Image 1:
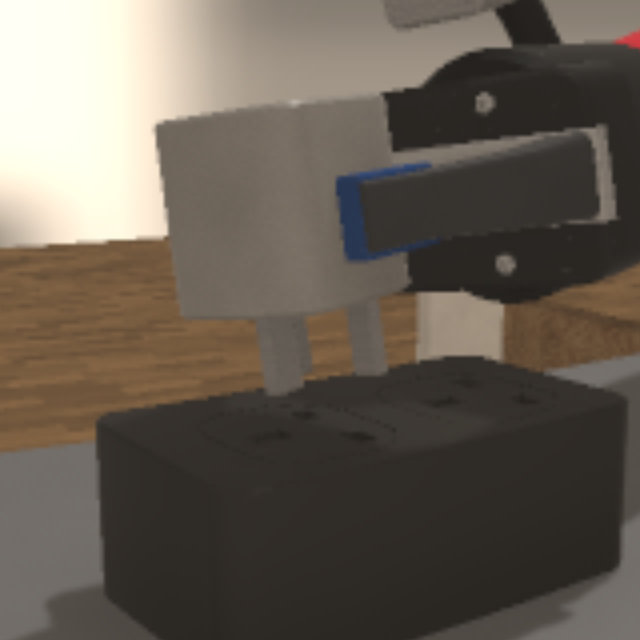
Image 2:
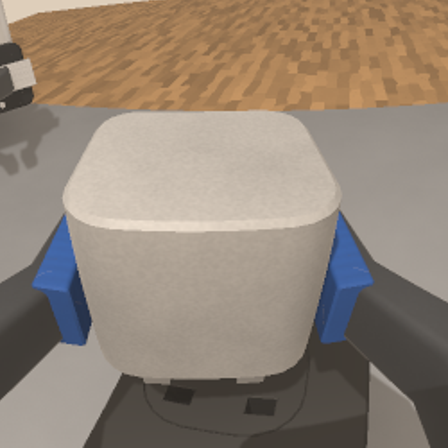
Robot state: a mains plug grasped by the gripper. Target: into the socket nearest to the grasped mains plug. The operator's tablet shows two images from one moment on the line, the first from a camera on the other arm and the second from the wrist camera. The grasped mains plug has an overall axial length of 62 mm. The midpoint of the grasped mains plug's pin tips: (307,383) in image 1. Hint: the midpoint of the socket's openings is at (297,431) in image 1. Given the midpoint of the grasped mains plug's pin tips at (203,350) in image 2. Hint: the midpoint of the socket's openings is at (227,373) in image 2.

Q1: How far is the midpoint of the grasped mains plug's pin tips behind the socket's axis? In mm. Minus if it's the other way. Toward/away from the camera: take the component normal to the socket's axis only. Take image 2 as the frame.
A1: 2.7
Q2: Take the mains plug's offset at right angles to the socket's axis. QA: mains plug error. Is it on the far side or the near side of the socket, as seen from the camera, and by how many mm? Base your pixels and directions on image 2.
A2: Far side, 2.7 mm
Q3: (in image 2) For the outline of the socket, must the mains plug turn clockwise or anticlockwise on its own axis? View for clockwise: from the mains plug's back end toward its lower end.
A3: Clockwise
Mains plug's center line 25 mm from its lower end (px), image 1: (291,274)
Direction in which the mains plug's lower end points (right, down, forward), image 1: [0.14, 0.99, 0.00]
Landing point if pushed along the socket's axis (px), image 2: (210,369)
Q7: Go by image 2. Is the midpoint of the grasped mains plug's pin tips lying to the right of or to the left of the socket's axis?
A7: Left
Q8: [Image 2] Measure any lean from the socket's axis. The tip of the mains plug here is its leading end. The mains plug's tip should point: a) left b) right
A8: b
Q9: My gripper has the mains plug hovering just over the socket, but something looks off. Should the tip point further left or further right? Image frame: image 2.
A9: Further right.
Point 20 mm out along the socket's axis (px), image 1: (296,346)
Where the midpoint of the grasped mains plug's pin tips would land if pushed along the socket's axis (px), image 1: (307,436)
